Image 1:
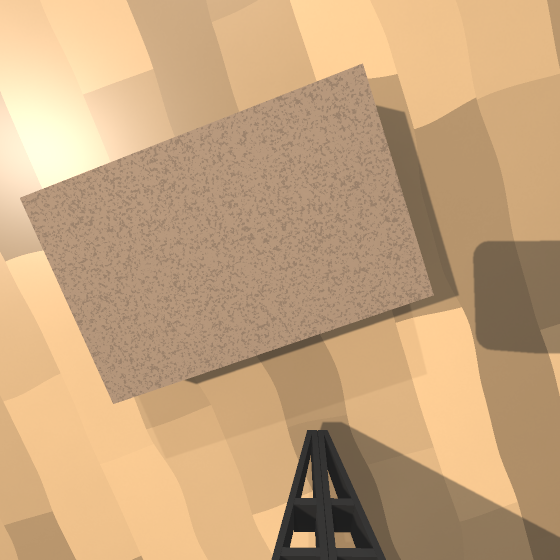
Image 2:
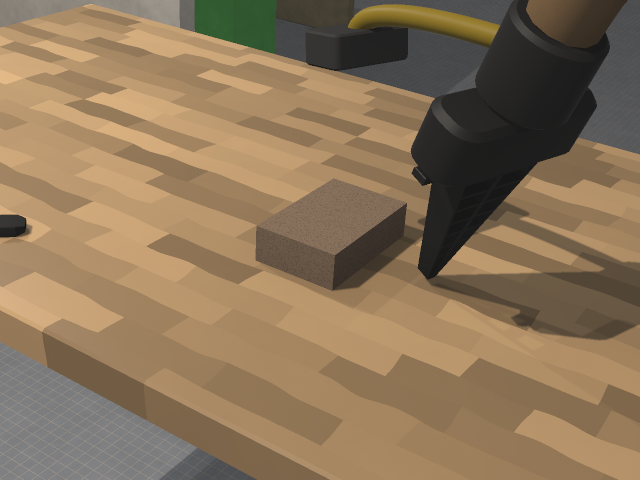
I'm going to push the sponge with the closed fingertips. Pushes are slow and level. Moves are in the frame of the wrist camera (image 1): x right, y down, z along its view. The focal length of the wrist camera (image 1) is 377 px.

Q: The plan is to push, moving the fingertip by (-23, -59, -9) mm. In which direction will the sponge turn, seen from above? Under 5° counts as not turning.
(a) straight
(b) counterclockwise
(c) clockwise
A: a
